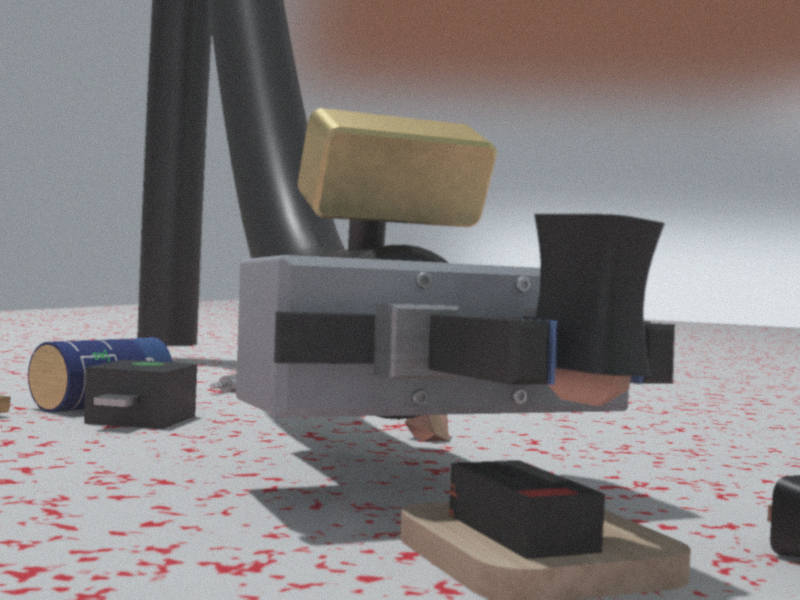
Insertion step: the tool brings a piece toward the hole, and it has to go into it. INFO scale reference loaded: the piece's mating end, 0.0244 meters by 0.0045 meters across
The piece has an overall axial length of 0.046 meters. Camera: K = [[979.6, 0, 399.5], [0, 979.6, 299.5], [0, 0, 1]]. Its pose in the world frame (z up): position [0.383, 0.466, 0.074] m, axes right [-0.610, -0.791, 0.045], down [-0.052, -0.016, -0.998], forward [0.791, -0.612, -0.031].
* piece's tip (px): x=581, y=402
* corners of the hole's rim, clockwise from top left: x=484, y=466, x=510, y=465, x=566, y=488, x=538, y=489
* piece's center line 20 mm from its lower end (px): x=588, y=322
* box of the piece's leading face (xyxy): [560, 399, 602, 405]
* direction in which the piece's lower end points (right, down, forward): [-0.09, 1.00, 0.02]
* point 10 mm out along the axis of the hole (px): x=525, y=437
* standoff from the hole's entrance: 20.2 mm
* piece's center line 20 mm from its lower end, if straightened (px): x=585, y=322
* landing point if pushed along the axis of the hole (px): x=577, y=483
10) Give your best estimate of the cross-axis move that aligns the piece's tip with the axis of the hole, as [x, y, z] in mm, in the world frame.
[11.7, 7.1, 0.0]
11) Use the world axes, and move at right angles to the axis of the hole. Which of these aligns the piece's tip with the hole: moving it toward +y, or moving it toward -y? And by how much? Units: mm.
+y, 7.1 mm
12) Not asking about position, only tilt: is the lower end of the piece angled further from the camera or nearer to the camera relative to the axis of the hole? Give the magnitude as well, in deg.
nearer, 1 degree
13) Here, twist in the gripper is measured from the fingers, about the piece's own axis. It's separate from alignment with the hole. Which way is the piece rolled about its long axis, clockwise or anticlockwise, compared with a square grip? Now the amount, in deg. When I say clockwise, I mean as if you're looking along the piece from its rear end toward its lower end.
anticlockwise, 18 degrees
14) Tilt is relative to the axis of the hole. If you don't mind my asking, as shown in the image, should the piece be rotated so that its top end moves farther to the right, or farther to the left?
Its top end should move 2° farther to the left.
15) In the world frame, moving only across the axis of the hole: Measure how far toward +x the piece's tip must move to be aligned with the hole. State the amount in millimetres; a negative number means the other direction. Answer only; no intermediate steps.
+11.7
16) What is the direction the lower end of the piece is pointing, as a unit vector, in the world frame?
[0.01, 0.04, -1.00]
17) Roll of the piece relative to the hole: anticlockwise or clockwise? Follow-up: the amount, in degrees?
anticlockwise, 18 degrees
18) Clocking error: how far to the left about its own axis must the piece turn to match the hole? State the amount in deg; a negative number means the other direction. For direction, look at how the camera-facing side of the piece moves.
+18
